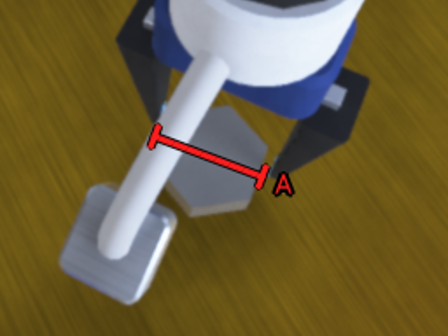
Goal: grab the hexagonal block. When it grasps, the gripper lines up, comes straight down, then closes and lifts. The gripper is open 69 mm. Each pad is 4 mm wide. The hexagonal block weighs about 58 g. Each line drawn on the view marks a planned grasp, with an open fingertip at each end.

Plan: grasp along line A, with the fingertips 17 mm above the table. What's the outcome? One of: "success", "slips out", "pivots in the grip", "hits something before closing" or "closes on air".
success
